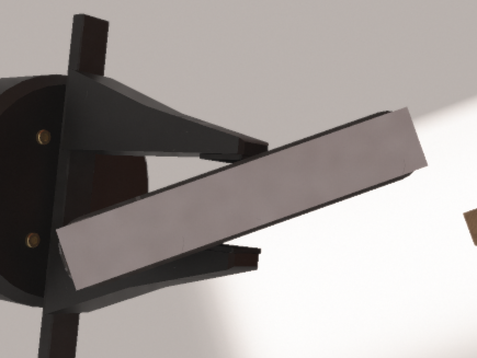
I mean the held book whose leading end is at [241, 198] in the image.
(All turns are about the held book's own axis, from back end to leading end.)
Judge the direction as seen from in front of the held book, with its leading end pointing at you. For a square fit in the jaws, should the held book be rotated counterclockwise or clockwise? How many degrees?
24° clockwise
